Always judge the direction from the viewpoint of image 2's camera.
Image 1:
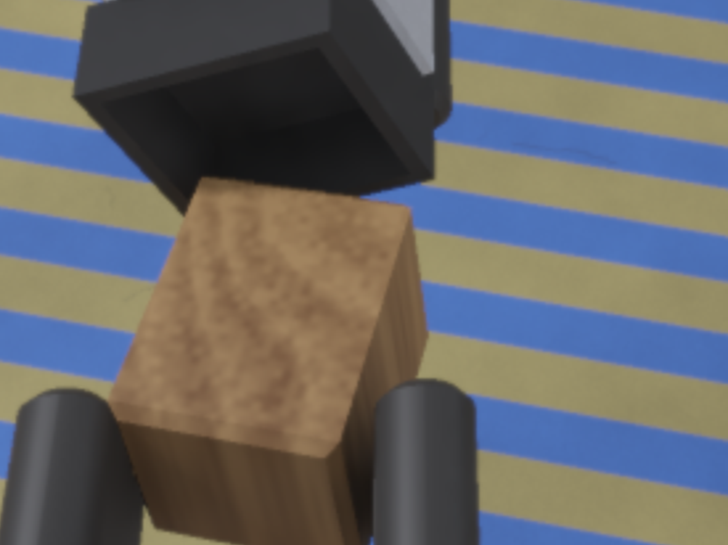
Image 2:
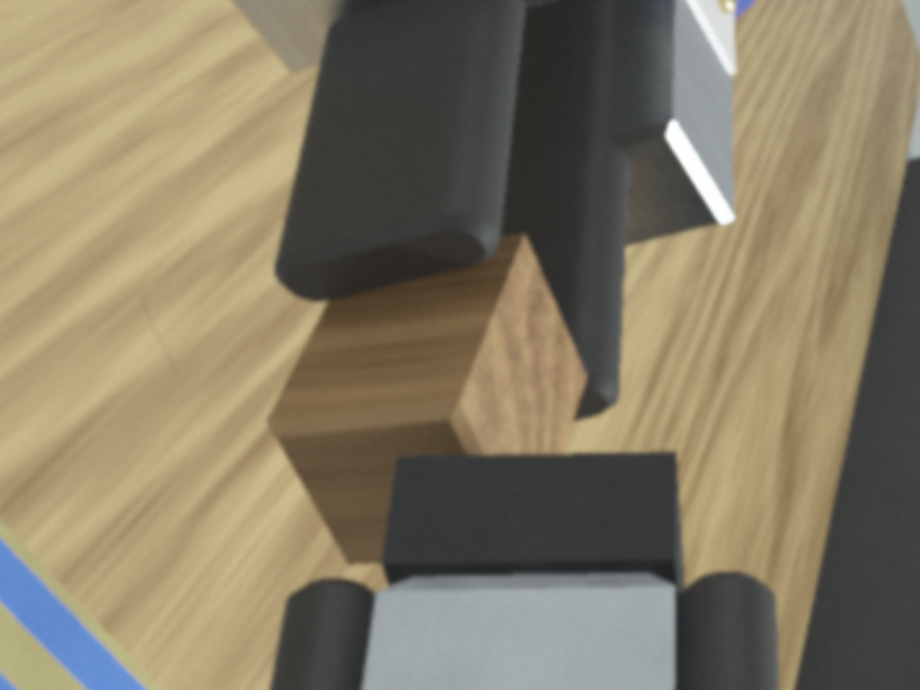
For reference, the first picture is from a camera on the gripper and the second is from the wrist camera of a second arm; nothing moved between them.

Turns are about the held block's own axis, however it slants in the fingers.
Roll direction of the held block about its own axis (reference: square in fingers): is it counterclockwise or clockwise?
Clockwise
